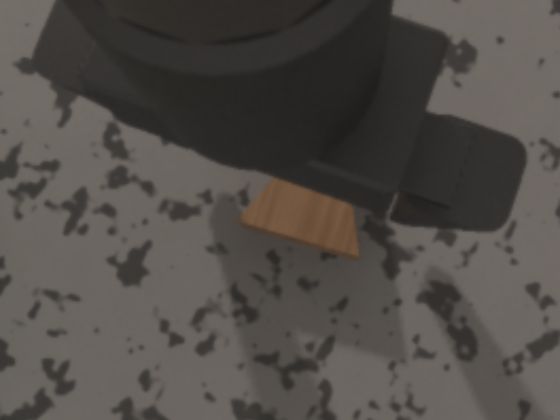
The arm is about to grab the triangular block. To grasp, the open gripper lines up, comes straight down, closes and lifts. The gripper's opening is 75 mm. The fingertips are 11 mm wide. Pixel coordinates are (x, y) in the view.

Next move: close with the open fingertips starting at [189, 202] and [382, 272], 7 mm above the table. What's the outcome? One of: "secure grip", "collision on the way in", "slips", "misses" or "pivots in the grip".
secure grip
